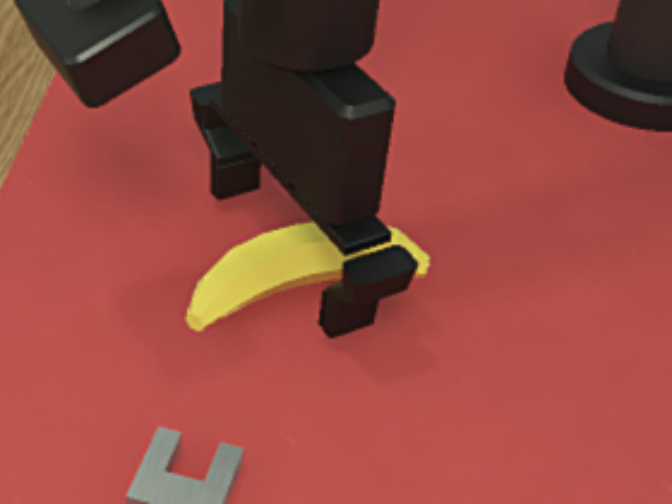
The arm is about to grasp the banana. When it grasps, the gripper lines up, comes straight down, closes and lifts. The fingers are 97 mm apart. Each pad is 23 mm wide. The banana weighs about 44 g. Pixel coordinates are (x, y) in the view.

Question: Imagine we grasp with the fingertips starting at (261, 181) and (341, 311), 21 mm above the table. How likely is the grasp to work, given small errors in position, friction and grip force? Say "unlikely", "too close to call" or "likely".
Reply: too close to call
